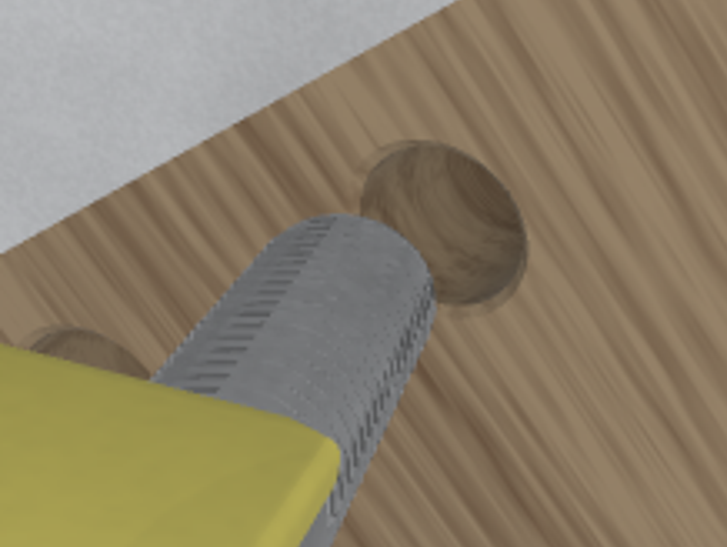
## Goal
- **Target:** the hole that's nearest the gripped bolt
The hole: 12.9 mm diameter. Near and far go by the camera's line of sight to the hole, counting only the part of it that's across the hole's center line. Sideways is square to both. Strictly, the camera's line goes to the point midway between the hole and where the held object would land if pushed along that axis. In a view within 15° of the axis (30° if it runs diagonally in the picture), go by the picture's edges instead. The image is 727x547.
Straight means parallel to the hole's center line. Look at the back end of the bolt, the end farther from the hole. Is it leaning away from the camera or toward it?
Toward it

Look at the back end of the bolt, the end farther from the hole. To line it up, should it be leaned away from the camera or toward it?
Away
